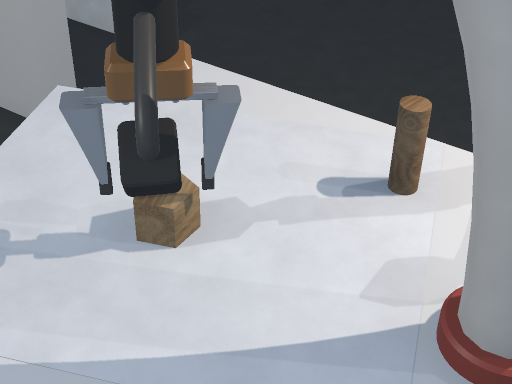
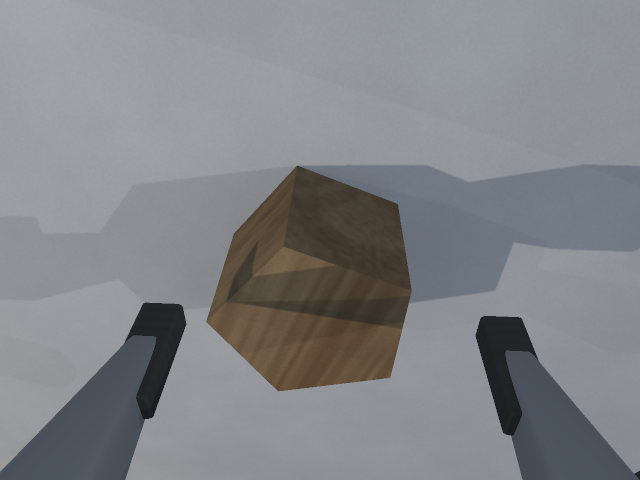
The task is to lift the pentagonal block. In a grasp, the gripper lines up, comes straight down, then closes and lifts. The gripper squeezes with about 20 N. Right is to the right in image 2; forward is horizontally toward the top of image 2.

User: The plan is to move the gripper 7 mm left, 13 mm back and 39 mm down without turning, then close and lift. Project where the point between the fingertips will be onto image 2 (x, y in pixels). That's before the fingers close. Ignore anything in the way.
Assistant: (309, 256)

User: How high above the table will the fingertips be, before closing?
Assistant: 8 mm

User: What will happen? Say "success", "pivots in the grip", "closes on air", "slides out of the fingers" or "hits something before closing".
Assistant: success

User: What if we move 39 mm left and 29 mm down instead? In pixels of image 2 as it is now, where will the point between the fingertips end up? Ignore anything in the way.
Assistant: (195, 240)

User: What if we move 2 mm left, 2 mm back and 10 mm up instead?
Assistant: (318, 356)

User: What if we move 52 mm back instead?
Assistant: (327, 445)

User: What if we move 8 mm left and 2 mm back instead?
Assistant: (294, 326)
